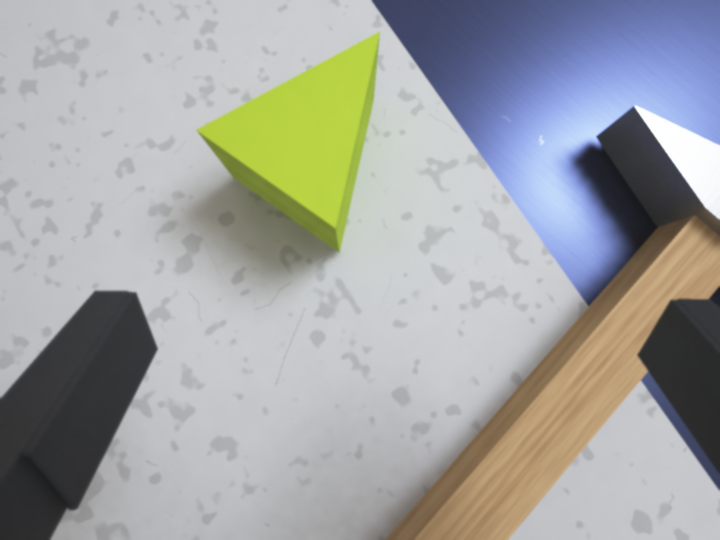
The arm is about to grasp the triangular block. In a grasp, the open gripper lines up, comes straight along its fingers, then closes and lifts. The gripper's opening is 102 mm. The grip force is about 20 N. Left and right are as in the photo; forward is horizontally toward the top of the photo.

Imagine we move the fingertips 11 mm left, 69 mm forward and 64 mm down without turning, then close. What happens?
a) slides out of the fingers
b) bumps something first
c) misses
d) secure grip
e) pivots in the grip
d
